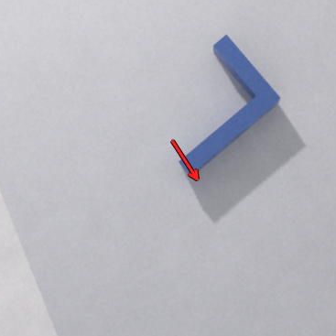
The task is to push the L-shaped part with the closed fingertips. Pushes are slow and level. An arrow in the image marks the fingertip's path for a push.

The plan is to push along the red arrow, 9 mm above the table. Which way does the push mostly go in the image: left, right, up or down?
down

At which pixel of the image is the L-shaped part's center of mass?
(233, 109)

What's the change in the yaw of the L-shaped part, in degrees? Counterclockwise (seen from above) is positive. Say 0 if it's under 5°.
16
